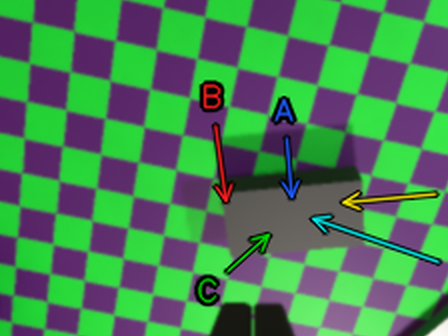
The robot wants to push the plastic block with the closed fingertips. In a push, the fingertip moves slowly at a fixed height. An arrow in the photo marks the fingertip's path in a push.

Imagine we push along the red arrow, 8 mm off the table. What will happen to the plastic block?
It slides, and turns counterclockwise by about 15° (seen from above).
